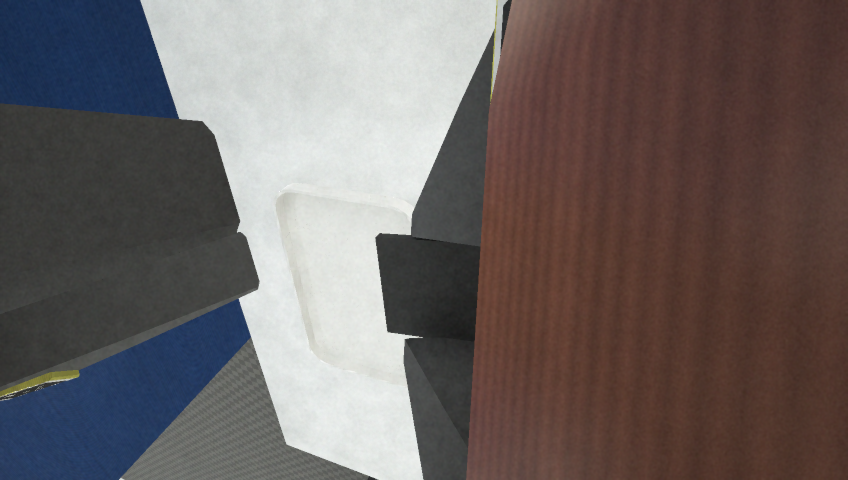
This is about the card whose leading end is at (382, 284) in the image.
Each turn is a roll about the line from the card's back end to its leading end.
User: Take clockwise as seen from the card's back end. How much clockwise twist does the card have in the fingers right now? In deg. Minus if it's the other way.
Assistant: -24

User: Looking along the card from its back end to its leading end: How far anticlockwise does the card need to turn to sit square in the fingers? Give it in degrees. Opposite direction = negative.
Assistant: -24
